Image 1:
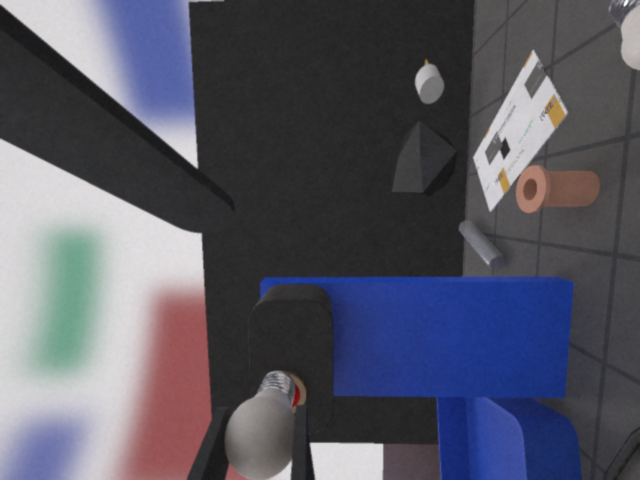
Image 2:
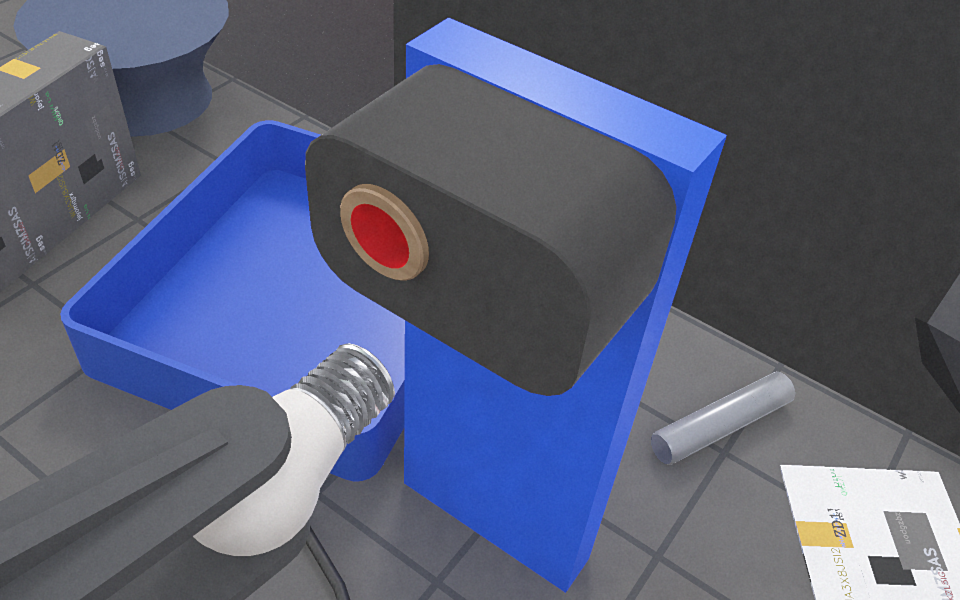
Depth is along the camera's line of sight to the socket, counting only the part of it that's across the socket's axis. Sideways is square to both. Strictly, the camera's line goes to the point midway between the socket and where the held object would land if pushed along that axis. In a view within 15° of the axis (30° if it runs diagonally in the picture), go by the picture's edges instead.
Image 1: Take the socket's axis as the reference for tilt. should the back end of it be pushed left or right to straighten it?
right
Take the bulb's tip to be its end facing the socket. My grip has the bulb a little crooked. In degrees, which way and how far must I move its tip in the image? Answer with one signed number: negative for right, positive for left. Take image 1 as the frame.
2.0°
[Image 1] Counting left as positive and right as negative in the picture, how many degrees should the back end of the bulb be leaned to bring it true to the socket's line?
-2.0°
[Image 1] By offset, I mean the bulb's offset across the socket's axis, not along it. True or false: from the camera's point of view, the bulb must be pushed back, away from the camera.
True
